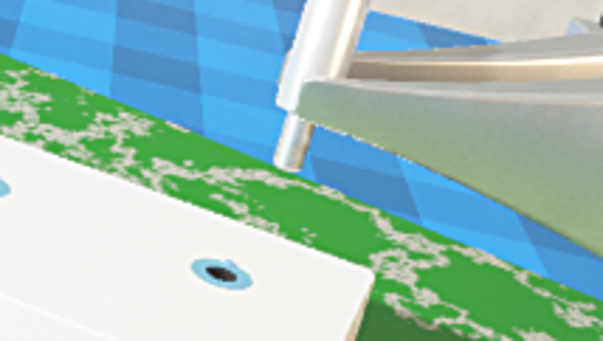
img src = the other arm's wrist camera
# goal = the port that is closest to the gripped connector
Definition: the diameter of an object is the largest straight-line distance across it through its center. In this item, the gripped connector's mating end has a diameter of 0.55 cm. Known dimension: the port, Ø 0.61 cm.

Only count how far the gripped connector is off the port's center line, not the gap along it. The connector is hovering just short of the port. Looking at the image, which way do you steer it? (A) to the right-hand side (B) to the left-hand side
B
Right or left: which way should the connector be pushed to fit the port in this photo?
It should be pushed to the left.
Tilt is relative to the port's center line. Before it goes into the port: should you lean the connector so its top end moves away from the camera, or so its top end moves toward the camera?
toward
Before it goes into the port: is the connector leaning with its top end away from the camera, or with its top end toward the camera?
away
